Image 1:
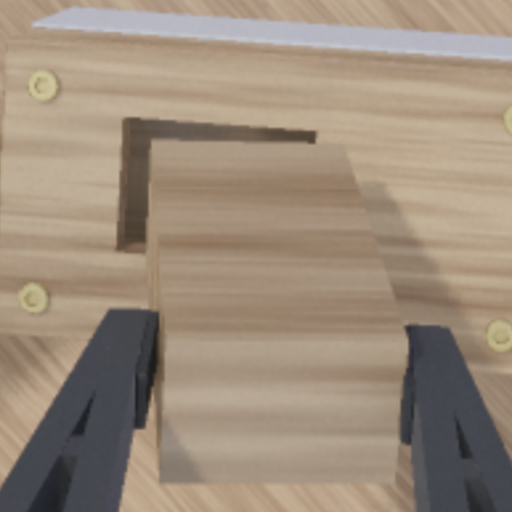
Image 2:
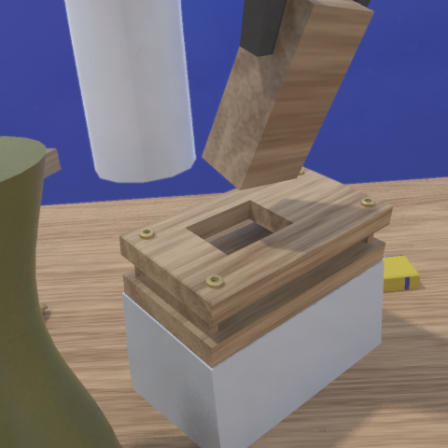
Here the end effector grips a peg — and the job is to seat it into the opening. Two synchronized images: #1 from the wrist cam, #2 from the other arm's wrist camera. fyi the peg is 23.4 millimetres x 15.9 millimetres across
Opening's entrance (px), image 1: [215, 191]
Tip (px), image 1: [244, 202]
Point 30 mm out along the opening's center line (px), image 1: [188, 238]
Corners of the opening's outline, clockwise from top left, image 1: [122, 116], [316, 130], [307, 267], [115, 251]
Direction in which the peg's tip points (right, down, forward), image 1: [-0.09, -0.38, 0.92]
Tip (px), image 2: [250, 168]
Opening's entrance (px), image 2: [239, 225]
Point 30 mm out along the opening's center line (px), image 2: [243, 125]
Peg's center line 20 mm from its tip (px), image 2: [276, 103]
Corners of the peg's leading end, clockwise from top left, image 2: [201, 157], [259, 148], [296, 178], [239, 190]
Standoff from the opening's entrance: 15.7 mm
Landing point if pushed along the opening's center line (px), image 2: [248, 217]
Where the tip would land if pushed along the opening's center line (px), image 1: [254, 180]

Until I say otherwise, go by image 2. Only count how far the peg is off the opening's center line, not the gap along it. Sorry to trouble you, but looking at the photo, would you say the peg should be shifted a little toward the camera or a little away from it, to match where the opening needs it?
toward

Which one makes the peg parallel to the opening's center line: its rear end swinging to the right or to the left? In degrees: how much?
Left, 17.2°

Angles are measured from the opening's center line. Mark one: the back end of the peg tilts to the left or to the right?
right

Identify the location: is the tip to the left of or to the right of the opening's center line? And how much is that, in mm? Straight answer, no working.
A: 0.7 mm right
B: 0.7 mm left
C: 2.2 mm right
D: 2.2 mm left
C

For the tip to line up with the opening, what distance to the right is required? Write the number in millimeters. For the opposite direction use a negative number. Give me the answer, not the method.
-2.2

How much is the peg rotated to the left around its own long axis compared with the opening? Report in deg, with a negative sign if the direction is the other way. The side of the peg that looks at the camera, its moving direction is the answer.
-0.3

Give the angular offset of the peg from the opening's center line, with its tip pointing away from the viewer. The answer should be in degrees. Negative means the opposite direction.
3.0

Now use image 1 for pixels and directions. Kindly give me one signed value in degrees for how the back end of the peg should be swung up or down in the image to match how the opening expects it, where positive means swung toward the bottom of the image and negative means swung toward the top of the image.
-14.8°
